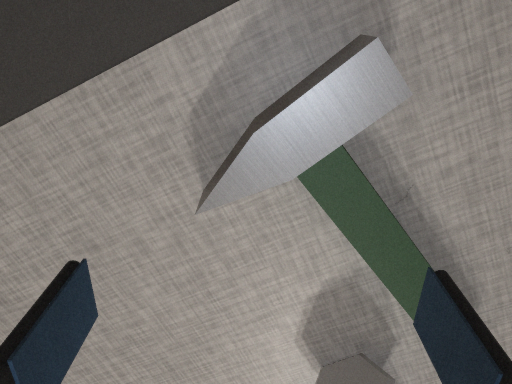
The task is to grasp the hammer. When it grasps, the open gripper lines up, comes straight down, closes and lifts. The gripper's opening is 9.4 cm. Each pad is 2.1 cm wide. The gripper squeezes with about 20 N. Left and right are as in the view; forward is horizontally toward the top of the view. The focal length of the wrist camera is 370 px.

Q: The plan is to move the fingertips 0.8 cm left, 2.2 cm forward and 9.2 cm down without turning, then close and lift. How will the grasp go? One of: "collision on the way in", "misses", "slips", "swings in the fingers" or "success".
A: collision on the way in

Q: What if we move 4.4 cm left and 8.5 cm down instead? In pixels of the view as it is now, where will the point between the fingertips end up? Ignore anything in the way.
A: (170, 176)

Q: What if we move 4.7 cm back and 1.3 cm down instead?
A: (256, 368)

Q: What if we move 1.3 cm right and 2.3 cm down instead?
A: (296, 248)

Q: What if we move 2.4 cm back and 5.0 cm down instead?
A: (257, 259)

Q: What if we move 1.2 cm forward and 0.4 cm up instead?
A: (255, 267)

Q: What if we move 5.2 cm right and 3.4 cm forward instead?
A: (465, 183)

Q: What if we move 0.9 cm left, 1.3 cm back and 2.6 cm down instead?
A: (233, 272)

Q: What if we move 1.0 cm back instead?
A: (255, 318)
